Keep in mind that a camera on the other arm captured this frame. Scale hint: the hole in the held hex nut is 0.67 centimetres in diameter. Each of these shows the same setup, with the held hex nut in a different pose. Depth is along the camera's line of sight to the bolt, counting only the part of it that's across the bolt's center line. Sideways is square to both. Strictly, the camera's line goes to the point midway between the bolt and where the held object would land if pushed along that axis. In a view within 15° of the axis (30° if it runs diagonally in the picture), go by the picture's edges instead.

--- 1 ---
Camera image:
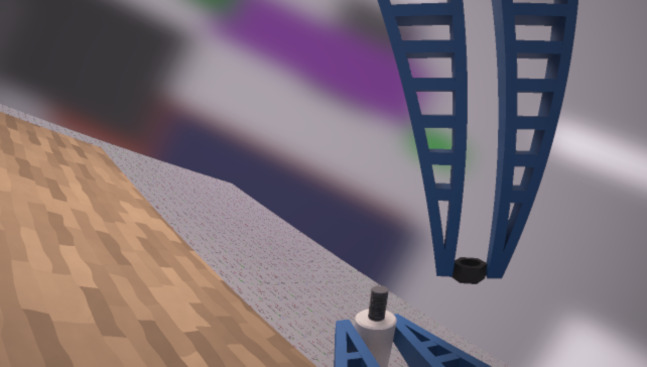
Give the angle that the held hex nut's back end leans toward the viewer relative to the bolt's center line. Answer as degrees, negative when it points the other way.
-3
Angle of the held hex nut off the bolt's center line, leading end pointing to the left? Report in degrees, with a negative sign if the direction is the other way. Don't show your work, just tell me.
0
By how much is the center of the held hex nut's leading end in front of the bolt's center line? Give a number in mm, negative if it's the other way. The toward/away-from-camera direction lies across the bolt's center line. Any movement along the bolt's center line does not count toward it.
3
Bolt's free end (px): (380, 289)
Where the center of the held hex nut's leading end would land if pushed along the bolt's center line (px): (463, 301)
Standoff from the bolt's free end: 8 mm

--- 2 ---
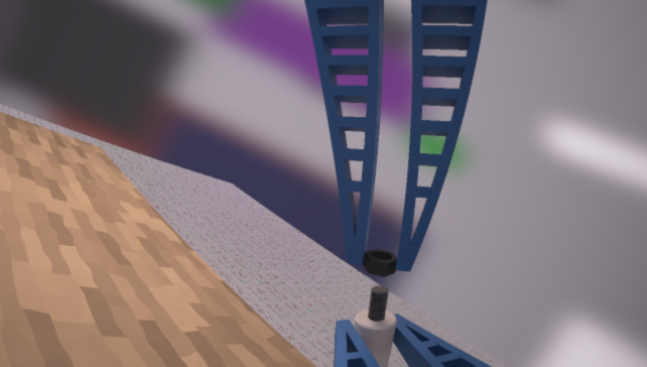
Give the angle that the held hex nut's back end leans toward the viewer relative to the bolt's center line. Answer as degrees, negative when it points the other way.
1
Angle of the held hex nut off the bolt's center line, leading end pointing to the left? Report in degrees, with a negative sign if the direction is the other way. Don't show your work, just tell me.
8
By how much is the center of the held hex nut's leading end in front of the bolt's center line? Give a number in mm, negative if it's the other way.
-1
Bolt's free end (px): (380, 289)
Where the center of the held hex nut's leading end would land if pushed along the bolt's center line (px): (376, 287)
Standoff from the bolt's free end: 6 mm

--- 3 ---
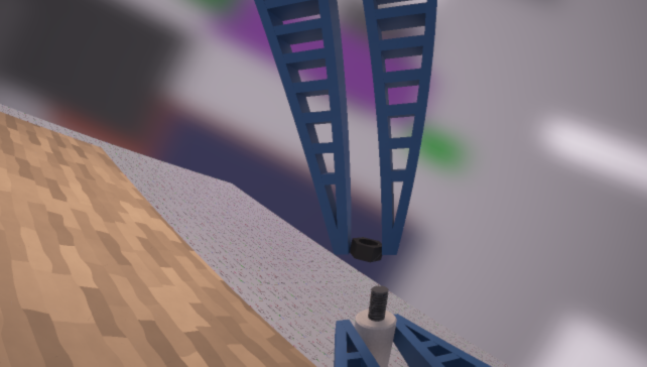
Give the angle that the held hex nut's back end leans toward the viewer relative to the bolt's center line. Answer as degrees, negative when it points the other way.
-4
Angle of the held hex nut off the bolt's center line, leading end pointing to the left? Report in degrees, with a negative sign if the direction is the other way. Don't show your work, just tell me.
9
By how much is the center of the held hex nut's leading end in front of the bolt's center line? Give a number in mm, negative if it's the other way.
-4
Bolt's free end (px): (380, 289)
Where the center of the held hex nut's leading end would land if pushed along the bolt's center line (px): (362, 283)
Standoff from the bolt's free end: 10 mm

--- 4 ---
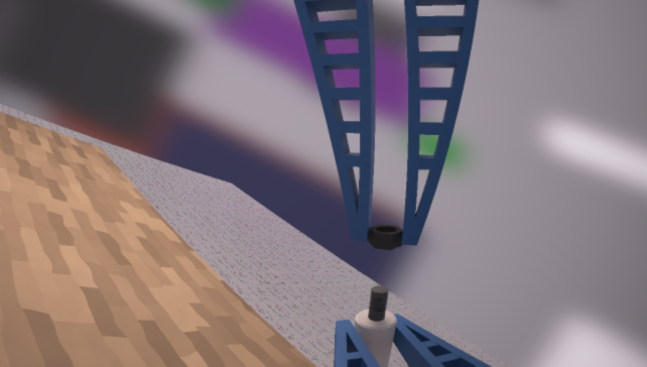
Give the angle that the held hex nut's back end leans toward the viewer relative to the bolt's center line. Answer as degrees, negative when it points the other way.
0
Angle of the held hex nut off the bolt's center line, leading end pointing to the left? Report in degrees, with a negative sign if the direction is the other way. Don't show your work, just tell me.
0
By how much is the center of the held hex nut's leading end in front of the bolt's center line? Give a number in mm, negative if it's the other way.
0
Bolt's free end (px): (380, 289)
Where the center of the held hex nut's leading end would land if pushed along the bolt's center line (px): (380, 289)
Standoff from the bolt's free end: 16 mm

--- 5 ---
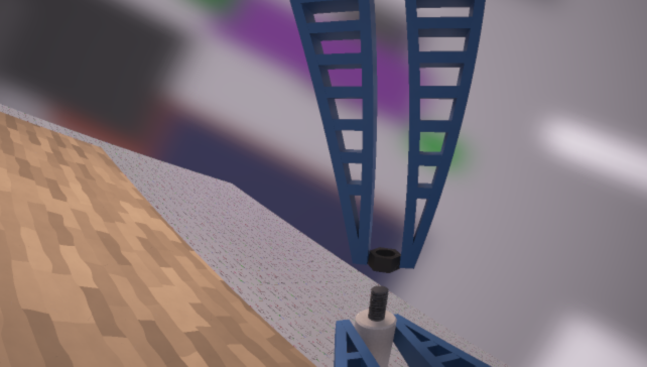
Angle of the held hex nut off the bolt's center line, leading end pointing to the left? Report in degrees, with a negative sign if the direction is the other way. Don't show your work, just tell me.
2
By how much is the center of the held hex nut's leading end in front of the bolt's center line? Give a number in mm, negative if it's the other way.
-4
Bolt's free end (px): (380, 289)
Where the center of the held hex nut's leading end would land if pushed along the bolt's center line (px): (381, 284)
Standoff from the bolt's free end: 6 mm
